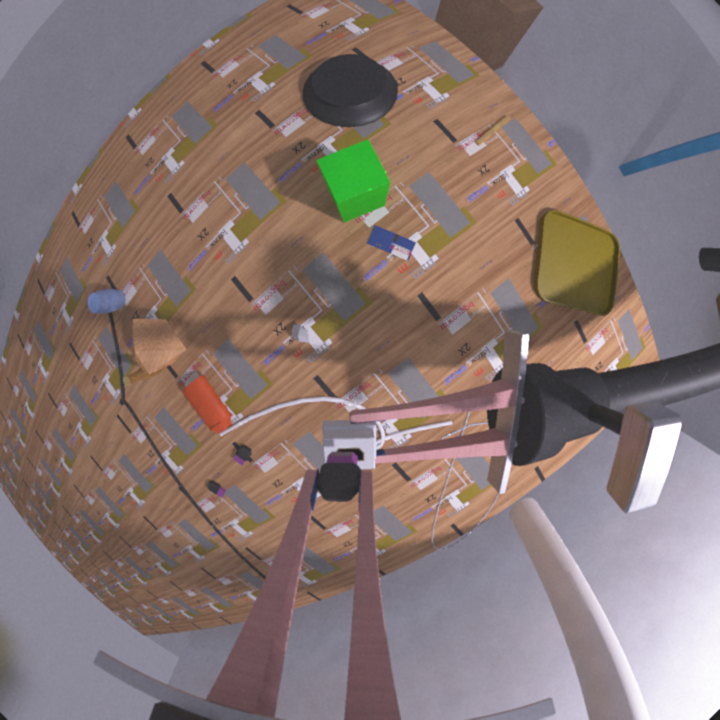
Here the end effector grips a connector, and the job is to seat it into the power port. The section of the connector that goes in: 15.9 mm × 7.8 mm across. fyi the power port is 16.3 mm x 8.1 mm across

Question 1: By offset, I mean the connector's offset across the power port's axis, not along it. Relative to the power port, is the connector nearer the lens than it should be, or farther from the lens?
Nearer

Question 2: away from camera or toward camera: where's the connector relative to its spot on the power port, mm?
toward camera, 6 mm

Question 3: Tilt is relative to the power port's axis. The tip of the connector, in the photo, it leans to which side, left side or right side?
right

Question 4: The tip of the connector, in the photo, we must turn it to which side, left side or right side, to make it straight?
left

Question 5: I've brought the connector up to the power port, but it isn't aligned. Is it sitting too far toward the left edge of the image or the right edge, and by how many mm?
The left edge, 4 mm

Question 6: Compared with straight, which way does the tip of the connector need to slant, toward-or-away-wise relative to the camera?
Away from the camera

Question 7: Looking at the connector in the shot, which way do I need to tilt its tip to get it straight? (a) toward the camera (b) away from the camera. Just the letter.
b

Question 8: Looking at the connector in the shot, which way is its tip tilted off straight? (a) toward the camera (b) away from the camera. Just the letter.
a
